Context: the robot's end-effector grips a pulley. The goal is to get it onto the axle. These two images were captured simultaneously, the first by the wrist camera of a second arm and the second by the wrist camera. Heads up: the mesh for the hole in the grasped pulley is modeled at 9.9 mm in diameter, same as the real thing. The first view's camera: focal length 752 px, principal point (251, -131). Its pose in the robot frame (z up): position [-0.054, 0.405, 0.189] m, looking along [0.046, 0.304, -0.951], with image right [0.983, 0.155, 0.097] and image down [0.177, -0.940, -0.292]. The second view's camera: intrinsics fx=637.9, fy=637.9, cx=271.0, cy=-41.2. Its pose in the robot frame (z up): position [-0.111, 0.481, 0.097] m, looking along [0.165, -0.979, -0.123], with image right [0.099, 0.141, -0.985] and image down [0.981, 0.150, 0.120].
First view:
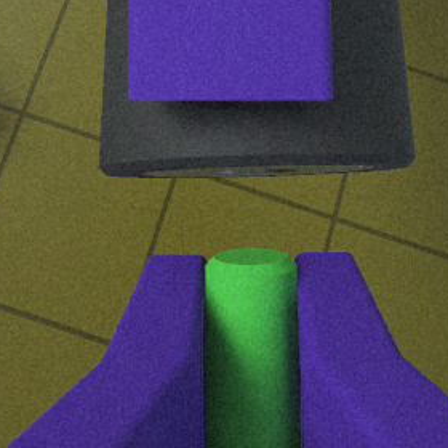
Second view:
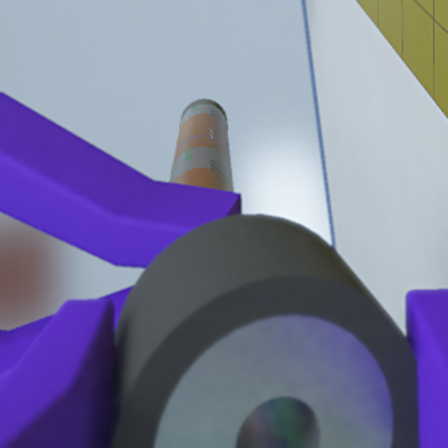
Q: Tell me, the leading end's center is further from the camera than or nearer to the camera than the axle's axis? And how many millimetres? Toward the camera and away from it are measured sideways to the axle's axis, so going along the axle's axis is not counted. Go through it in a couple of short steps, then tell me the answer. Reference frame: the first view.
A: The first view: leading end at (257, 171), axle at (250, 256)
The second view: leading end at (242, 340), axle at (195, 309)
Let g be the gap along the axis, d the offset away from the first view's camera, and s the offset to the right in the first view
s ≈ 0.8 mm
In the first view it looks 8.7 mm out along the axis: 0.98 g + 0.2 d = 8.7
In the second view it looks 6.7 mm across the axis (right is positive): 1.0 d + 0.06 s = 6.7
Solving: g = 7.5 mm, d = 6.7 mm
=> 6.7 mm further
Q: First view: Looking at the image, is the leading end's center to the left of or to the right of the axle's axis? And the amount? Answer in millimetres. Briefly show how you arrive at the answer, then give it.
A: Leading end at (257, 171), axle at (250, 256)
Gap along the axis ≈ 7.5 mm
Pushed straight on, it lands at (258, 242)
Its miss has a component of 7.7 px to the right
Scale that way ≈ 9.16 px/mm
Offset = 7.7 / 9.16 = 0.8 mm
=> 0.8 mm right
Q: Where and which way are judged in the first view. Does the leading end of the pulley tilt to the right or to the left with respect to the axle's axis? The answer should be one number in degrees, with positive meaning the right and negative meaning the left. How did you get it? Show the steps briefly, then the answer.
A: Leading end at (257, 171)
10 mm back along its center line: (255, 82)
If it were straight, that would be at (256, 81)
The difference has a component of 1.3 px to the left
At about 8.29 px/mm, that's 1.3 / 8.29 = 0.2 mm
Its tail end leans asin(0.2 / 10) = 1° that way, so its leading end points to the right
=> 1
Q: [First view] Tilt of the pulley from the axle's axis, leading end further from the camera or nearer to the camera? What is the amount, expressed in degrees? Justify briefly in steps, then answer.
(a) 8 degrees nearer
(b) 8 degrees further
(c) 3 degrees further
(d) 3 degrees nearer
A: If it were straight, the pulley would be seen about 84° from end-on
It's seen about 92° from end-on
Its tail end leans 92 - 84 = 8° further from the camera, so its leading end points nearer to the camera
=> a
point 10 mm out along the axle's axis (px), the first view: (250, 154)
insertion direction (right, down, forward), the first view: [0.01, 0.96, -0.27]
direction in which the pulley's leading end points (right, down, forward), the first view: [0.03, 0.91, -0.41]
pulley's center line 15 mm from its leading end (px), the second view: (266, 408)
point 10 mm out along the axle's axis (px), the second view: (194, 348)
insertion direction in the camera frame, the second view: [-0.10, 0.01, 1.00]
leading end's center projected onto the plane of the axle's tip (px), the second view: (239, 312)
